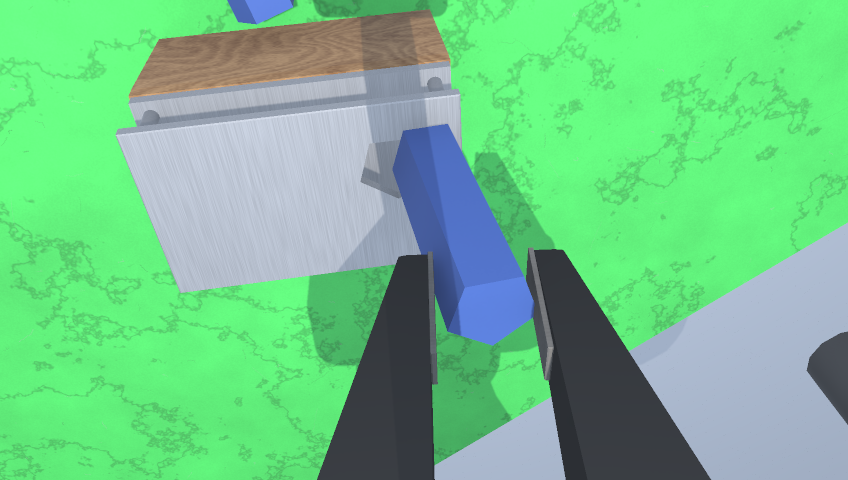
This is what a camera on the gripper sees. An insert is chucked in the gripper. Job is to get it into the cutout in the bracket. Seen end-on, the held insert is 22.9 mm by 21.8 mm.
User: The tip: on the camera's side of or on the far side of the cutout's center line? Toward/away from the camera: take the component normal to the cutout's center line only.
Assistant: Camera's side
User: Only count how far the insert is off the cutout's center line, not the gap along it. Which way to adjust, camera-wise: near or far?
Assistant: Far.
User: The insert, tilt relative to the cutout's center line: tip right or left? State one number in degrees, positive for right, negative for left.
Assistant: -5.4
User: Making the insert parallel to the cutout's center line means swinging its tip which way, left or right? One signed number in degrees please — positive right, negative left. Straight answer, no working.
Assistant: +5.4
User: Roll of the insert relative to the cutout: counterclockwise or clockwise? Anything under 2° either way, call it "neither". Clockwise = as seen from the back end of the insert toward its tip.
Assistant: neither
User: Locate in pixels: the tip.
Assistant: (426, 154)
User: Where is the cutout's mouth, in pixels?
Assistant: (395, 167)
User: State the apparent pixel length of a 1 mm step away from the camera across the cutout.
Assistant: 2.6
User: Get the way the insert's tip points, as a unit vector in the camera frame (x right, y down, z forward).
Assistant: [-0.22, -0.62, 0.75]
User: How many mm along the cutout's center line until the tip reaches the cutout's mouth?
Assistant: 1.7 mm
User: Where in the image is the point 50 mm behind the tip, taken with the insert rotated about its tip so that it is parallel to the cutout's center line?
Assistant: (451, 257)
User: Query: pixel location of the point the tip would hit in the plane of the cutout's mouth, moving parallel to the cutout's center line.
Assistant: (426, 151)
